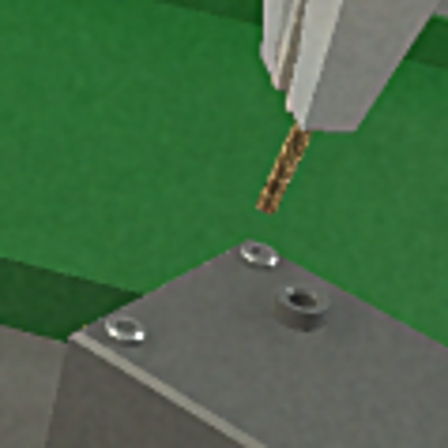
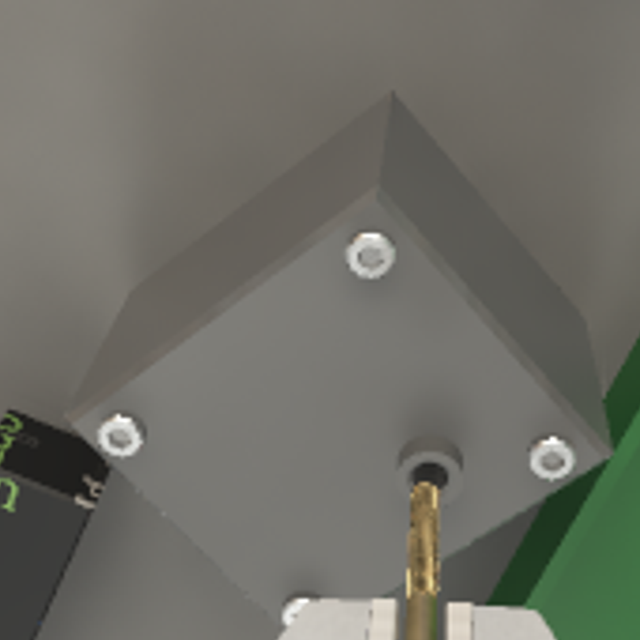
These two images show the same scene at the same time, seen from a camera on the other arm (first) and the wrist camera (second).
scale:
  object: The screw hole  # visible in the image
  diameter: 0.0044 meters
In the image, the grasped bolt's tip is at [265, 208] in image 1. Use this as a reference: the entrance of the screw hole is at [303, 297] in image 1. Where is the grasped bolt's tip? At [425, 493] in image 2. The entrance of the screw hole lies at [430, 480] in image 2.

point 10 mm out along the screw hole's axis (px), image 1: [319, 241]
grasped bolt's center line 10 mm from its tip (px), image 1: [292, 150]
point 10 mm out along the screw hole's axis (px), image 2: [428, 534]
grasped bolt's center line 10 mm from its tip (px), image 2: [422, 570]
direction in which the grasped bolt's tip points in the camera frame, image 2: [0.04, -0.52, 0.85]
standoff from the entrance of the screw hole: 15.3 mm
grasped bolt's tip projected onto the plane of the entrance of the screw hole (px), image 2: [427, 411]
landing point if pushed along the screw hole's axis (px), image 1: [242, 296]
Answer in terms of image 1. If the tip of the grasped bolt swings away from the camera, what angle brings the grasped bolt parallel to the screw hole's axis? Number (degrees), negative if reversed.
4
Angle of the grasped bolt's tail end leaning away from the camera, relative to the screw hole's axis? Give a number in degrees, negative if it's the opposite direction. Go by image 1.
4
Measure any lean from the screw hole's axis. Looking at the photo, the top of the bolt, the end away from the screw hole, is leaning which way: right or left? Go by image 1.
right
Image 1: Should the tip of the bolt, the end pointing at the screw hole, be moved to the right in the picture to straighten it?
Yes
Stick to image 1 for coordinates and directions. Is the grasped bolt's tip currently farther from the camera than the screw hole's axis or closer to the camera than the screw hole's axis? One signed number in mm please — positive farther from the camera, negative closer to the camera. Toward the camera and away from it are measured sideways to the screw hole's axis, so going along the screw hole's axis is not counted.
-4.3
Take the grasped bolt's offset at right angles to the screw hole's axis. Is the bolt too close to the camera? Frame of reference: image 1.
Yes.
